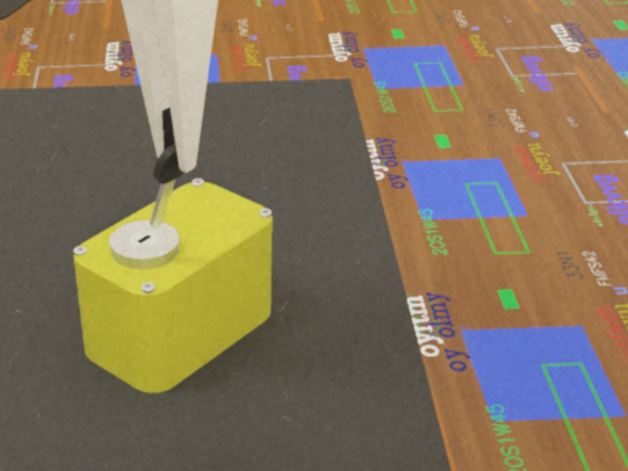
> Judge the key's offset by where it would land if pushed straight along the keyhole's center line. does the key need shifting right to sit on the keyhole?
no
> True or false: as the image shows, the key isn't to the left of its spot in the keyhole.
True
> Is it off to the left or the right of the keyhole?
right
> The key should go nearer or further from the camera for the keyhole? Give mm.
Further, 7.8 mm.
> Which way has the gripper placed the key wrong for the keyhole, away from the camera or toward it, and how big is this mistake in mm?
Toward the camera, 7.8 mm.
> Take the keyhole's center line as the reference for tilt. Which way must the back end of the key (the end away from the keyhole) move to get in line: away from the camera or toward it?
Away from the camera
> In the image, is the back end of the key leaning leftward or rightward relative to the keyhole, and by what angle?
Rightward, 13°
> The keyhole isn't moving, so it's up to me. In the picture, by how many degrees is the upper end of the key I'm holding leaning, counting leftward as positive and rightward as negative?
-13°
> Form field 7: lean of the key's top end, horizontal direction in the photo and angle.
Right, 13°
